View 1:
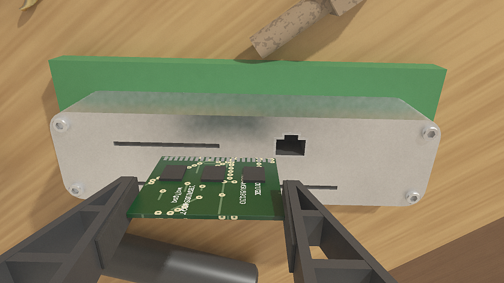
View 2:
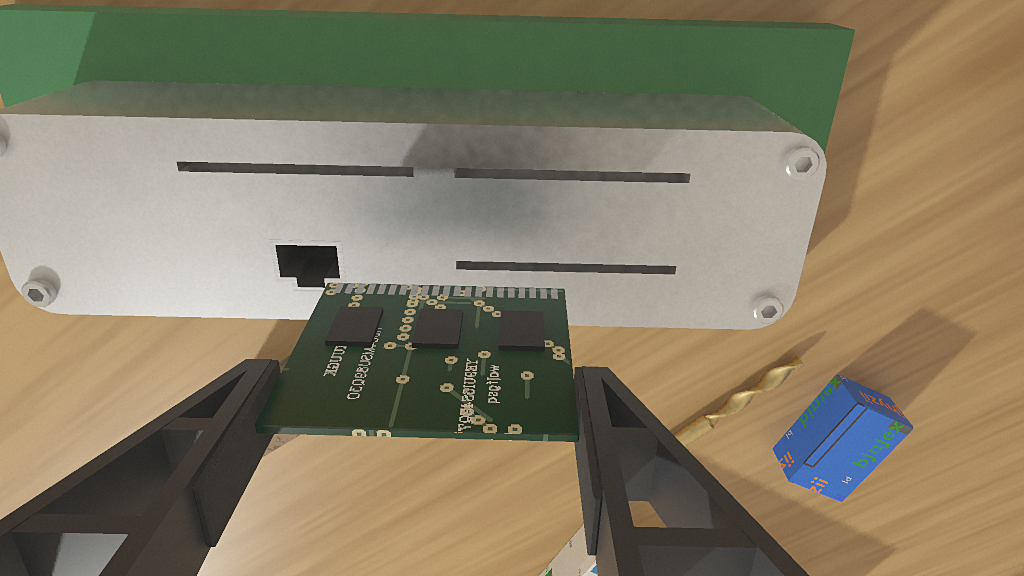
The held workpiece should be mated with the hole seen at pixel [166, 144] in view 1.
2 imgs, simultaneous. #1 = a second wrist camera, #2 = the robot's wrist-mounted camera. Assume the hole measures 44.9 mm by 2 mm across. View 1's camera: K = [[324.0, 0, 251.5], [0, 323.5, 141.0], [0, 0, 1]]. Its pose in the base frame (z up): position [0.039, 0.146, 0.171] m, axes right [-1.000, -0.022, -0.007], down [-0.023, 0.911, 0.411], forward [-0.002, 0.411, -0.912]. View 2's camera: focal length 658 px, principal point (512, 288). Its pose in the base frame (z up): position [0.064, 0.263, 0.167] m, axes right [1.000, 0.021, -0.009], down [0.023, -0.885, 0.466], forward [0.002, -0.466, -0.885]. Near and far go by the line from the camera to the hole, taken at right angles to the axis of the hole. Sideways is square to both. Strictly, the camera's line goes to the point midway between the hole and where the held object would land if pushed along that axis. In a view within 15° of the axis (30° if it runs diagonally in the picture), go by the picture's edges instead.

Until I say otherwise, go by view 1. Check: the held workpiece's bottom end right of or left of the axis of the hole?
Right
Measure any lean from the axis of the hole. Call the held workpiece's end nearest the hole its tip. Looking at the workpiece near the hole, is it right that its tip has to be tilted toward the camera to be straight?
Yes
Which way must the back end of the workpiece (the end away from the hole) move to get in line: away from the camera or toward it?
Away from the camera
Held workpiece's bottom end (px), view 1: (218, 158)
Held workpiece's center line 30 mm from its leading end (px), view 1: (209, 199)
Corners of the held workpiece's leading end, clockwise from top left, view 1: (162, 155), (274, 158), (274, 161), (163, 159)
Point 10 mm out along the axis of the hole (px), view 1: (160, 155)
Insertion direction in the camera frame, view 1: [0.01, -0.41, 0.91]
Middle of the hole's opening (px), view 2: (566, 267)
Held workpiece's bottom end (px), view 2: (446, 288)
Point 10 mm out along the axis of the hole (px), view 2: (569, 290)
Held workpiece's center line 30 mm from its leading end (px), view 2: (425, 390)
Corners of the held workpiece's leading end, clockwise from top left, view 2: (329, 281), (562, 287), (562, 295), (330, 289)
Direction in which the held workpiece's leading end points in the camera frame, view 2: [0.02, -0.51, 0.86]
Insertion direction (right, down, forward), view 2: [0.01, -0.47, 0.88]
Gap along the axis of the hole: 11 mm
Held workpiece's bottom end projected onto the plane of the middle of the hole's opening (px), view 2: (451, 263)
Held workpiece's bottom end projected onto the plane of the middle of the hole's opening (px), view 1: (221, 146)
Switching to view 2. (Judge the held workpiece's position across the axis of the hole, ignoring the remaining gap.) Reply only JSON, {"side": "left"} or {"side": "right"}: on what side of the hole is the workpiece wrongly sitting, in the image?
{"side": "left"}
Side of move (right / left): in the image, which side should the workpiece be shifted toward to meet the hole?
Right
